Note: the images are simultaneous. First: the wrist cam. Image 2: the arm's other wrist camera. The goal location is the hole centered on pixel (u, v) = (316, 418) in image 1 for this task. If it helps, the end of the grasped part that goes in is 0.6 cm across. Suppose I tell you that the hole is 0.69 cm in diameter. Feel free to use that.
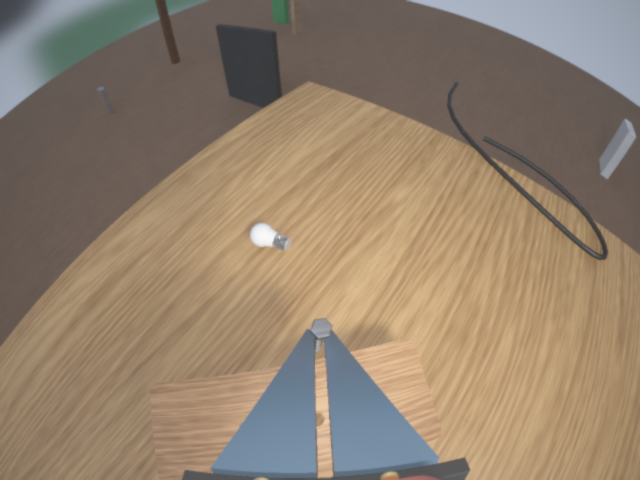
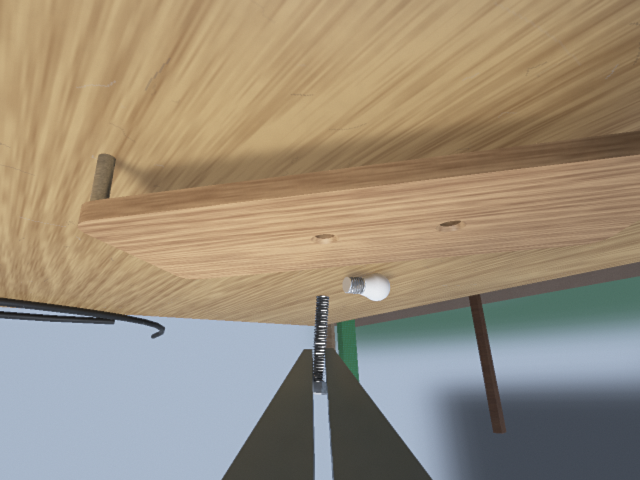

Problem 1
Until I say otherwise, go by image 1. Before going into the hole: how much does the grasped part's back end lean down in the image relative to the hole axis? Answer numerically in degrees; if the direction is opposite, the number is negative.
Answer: 0
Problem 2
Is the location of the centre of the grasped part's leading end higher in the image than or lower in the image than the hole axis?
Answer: Higher
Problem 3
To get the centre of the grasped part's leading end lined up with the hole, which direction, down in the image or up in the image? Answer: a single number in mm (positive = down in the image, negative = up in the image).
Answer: 41
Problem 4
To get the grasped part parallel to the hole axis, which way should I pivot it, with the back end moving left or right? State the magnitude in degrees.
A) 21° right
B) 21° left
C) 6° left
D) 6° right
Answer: C
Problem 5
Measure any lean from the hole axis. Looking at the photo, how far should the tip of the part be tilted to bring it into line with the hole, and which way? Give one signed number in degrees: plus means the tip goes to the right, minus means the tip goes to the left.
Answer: 6°
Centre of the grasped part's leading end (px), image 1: [314, 348]
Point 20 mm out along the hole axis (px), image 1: [315, 417]
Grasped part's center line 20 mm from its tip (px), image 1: [317, 339]
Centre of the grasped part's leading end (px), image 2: [322, 296]
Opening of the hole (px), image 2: [325, 239]
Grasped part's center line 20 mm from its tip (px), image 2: [319, 344]
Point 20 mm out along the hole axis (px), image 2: [327, 296]
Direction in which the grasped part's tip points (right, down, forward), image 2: [0.07, -0.94, 0.34]
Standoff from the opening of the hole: 12 mm
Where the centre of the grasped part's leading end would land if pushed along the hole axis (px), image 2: [321, 270]
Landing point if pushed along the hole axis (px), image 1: [315, 353]
